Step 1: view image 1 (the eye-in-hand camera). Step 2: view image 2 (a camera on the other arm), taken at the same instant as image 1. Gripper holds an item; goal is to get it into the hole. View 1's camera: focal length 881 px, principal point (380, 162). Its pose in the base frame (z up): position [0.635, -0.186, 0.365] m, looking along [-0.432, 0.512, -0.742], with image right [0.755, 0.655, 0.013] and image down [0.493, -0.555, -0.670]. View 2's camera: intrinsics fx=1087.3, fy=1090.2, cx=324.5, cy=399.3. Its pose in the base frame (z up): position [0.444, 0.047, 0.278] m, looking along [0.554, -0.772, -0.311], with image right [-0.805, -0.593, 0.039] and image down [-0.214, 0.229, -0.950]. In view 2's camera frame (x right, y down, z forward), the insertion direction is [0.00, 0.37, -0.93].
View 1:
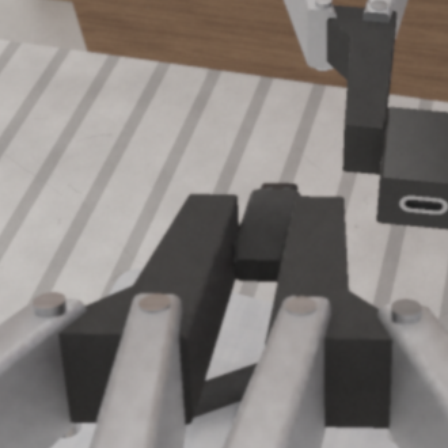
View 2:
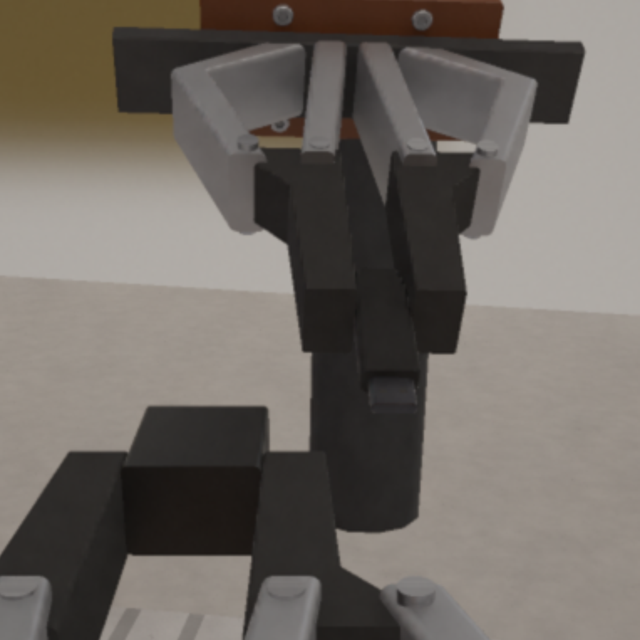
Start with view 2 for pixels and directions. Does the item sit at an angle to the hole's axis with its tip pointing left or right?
Right
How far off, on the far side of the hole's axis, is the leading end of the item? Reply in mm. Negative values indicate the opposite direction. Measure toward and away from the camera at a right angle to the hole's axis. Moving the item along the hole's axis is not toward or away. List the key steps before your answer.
View 2: tip at (394, 409), hole at (208, 446)
View 1: tip at (279, 187), hole at (423, 205)
Let g be the gap along the axis, d the offset away from view 2's camera, and s the offset to the right in view 2
s ≈ 31.7 mm
In view 2 it looks 13.6 mm out along the axis: 0.42 g - 0.89 d + 0.18 s = 13.6
In view 1 it looks -2.0 mm out along the axis: 0.73 g + 0.68 d = -2.0
Solving: g = 3.8 mm, d = -7.1 mm
Final answer: -7.1
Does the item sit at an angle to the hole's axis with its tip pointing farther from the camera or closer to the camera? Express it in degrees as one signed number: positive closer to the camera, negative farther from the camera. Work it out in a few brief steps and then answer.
Tip at (394, 409)
30 mm back along its center line: (379, 300)
If it were straight, that would be at (385, 351)
The difference has a component of 54.7 px closer to the camera
At about 4.88 px/mm, that's 54.7 / 4.88 = 11.2 mm
Its back end leans asin(11.2 / 30) = 22° that way, so its tip points farther from the camera
Final answer: -22
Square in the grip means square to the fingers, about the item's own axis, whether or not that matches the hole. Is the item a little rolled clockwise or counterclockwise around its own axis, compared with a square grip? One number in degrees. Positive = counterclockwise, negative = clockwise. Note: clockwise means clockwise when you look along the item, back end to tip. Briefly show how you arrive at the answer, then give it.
Across its tip, its midline runs from (370, 409) to (417, 409)
Square in the fingers, that would run from (370, 409) to (417, 409)
So it's rolled about 0°
Final answer: 0
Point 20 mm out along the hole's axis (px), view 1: (419, 274)
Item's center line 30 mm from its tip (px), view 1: (262, 252)
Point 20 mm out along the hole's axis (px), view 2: (219, 402)
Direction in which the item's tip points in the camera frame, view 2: [0.05, 0.69, -0.72]
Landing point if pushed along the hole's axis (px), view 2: (395, 417)
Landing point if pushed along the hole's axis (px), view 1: (282, 175)
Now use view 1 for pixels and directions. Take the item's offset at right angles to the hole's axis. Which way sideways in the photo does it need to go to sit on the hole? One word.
right
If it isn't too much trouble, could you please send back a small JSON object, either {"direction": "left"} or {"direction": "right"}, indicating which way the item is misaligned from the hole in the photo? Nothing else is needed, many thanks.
{"direction": "left"}
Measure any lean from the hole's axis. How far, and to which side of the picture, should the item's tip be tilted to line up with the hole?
2° to the right
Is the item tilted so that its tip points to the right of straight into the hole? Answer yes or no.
no
